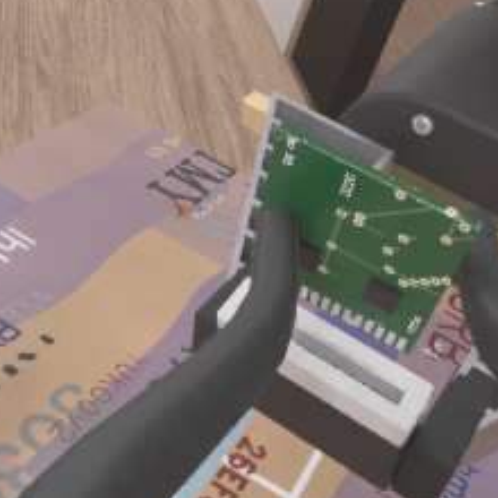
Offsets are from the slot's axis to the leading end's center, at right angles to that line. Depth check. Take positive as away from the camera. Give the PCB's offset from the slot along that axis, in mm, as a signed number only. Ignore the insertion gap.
+3.3

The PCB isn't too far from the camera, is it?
Yes, it is.

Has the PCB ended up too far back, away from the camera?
Yes

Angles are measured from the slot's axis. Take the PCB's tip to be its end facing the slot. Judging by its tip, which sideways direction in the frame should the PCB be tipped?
Right

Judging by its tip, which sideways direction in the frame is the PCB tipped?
Left

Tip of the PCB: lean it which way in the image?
Right

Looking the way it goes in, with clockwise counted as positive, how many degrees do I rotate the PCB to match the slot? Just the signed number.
+6.3

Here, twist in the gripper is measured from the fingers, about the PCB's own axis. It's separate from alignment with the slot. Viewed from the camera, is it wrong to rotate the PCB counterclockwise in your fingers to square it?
No

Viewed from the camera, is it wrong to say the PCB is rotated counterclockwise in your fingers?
Yes
